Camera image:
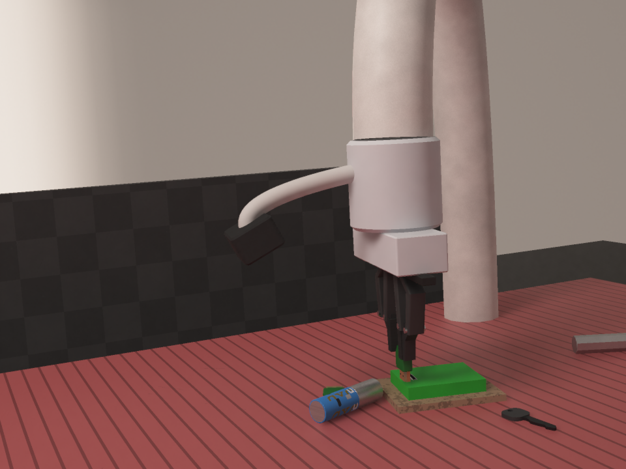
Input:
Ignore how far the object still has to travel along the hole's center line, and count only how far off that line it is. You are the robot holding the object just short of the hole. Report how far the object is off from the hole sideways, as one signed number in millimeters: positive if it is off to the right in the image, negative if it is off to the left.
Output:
-5.1 mm
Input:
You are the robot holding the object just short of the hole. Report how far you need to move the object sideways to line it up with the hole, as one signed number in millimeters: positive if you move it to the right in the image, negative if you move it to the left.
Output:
+5.1 mm
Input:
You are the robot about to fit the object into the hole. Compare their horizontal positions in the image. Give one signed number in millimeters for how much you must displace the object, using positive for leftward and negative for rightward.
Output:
-5.1 mm
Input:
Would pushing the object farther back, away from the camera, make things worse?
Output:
No
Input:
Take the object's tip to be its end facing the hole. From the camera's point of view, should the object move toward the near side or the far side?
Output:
Toward the far side.
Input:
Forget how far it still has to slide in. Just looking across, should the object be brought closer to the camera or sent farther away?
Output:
farther away
